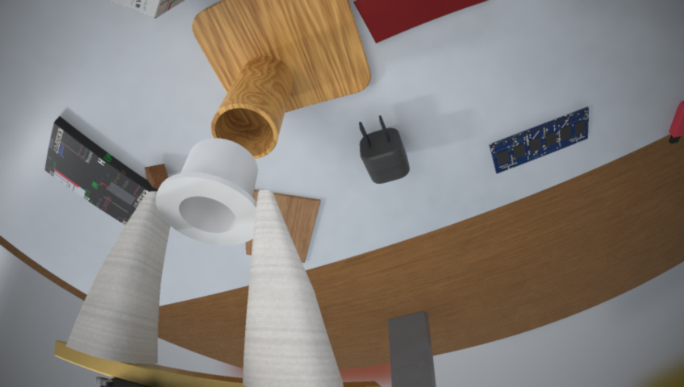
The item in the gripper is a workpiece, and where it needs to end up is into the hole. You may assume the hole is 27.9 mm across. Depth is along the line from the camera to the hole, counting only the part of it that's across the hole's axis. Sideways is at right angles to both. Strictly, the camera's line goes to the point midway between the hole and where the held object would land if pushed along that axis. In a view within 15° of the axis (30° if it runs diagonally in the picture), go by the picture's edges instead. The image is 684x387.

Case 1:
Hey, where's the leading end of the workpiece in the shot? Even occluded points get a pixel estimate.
(222, 166)

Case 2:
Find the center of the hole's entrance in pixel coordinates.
(243, 133)

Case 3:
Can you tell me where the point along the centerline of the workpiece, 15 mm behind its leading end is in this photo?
(212, 196)

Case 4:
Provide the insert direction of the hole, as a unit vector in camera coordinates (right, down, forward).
[0.00, -0.74, 0.67]

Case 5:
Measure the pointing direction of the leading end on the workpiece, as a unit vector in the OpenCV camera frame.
[-0.02, -0.76, 0.65]

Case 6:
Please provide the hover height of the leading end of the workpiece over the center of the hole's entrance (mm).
28.3

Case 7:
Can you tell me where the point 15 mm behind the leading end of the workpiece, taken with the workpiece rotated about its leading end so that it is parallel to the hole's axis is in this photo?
(211, 195)

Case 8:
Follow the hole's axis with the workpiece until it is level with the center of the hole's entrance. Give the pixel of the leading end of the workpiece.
(240, 122)

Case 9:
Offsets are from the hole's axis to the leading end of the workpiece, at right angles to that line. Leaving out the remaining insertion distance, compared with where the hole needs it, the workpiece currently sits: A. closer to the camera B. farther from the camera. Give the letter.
A

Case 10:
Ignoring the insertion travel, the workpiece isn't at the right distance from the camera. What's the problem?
It's too close to the camera.

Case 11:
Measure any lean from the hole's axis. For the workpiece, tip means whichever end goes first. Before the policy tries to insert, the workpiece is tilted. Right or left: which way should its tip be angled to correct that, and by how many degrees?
Right, 2 degrees

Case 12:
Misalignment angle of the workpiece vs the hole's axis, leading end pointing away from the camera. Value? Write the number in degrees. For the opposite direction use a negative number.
-1
